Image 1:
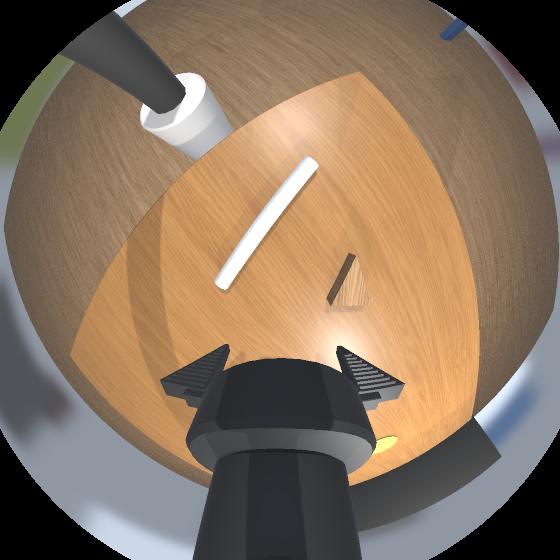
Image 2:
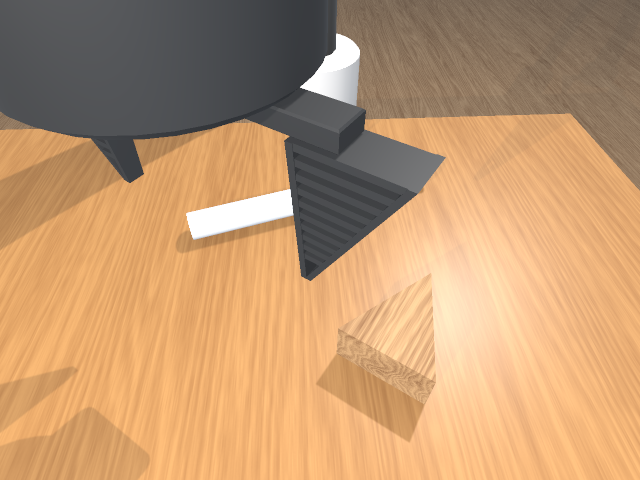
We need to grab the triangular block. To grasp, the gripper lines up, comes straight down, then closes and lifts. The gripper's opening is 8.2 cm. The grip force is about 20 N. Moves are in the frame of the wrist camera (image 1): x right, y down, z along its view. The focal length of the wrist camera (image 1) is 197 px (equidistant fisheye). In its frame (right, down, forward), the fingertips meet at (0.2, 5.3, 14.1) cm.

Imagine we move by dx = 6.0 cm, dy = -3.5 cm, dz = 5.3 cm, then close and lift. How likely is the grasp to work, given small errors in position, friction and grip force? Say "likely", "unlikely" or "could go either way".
likely

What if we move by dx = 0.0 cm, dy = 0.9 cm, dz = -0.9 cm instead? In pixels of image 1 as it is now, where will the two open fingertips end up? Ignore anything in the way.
(227, 362) and (338, 364)

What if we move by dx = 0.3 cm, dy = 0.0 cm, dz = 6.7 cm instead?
(246, 327) and (322, 328)

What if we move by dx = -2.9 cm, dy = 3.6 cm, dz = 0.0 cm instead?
(200, 383) and (297, 390)

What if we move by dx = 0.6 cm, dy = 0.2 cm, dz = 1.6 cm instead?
(241, 344) and (338, 345)

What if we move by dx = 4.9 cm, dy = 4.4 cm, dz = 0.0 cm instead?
(292, 396) and (383, 388)

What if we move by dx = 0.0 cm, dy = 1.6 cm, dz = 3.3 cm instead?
(238, 352) and (325, 353)

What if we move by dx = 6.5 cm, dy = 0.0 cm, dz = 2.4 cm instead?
(310, 339) and (392, 335)
